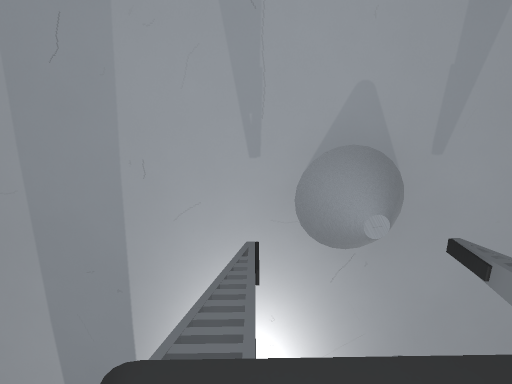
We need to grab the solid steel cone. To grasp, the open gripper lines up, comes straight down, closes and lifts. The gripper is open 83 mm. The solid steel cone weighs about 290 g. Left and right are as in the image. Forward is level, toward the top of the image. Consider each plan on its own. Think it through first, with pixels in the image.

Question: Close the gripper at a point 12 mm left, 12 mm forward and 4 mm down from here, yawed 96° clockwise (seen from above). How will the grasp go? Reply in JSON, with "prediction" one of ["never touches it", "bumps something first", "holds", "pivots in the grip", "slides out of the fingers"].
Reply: Open fingertips: (312, 298) and (339, 123)
Their height above the table: 23 mm
Way in: clear.
Between the pads: nothing. They close 1 mm to the side of it.
Answer: {"prediction": "never touches it"}

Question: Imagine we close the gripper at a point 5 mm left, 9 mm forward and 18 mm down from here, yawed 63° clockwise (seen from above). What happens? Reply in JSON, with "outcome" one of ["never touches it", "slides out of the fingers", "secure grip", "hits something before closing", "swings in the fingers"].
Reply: Open fingertips: (296, 137) and (364, 278)
Their height above the table: 9 mm
Way in: clear.
The fingers overlap it by 23 mm from their tips.
They meet a corner or a slope.
That's too steep for friction to hold.
Answer: {"outcome": "slides out of the fingers"}
